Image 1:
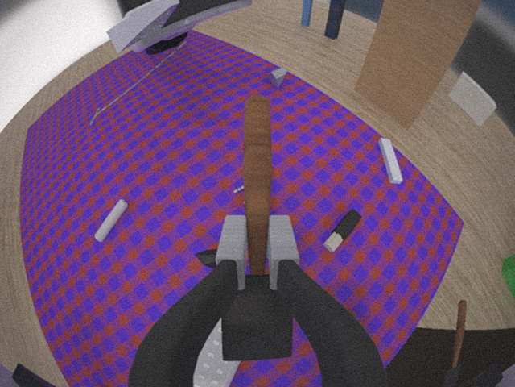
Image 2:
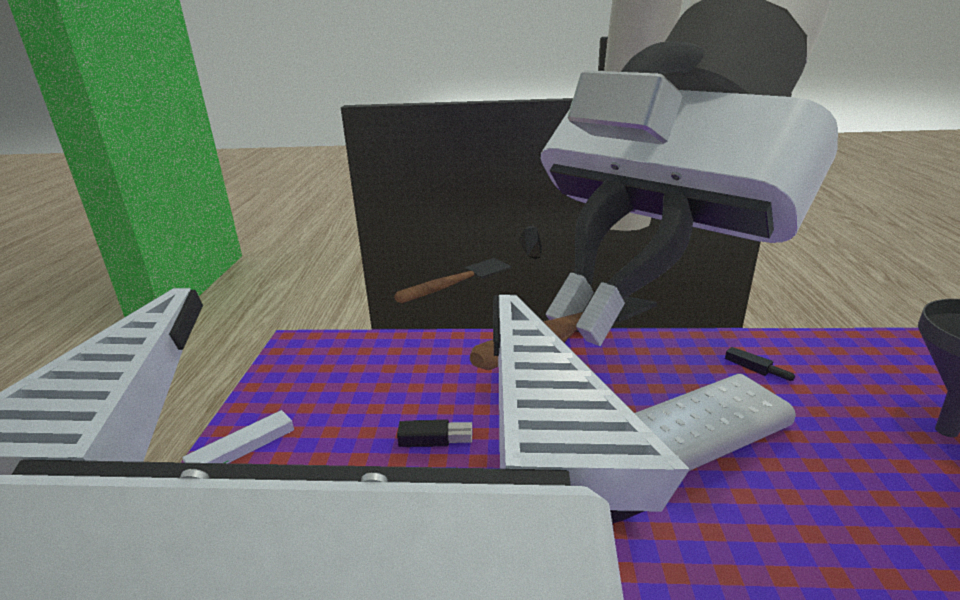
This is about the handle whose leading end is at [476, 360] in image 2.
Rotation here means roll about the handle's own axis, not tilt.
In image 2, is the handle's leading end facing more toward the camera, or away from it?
Toward
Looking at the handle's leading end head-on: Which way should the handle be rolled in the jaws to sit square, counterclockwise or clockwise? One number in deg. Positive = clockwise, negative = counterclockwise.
8
